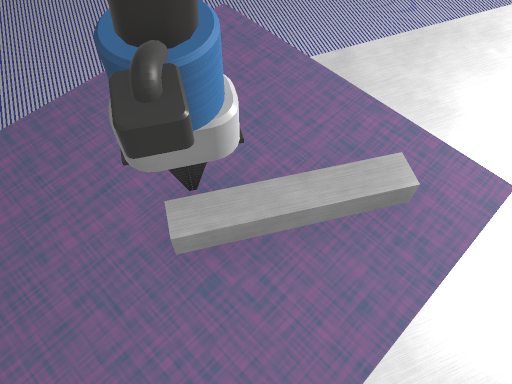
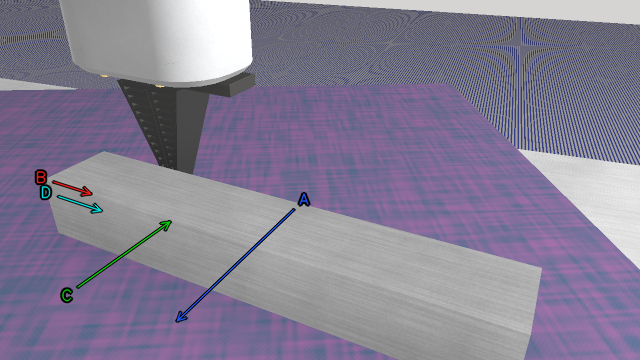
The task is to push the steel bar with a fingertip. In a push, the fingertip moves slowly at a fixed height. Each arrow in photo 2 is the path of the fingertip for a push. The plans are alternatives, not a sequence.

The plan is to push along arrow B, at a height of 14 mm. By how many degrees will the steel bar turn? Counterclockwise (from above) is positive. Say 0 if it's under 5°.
0

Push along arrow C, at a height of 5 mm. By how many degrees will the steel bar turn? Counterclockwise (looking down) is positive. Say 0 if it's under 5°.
-17
